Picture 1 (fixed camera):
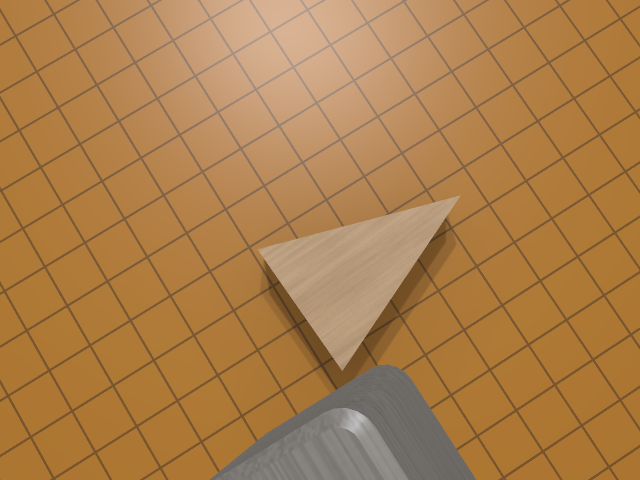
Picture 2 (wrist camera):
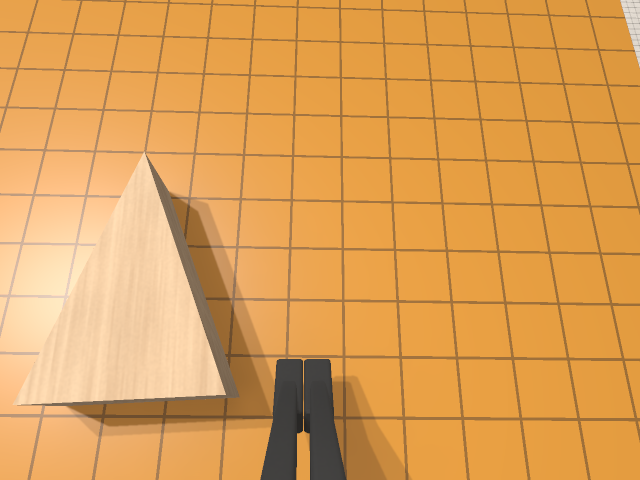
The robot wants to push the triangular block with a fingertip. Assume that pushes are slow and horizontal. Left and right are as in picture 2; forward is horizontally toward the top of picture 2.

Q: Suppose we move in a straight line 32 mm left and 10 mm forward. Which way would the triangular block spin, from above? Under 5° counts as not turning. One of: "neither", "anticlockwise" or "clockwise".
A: clockwise

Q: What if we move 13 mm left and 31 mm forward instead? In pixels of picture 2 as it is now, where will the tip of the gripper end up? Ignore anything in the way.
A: (254, 246)
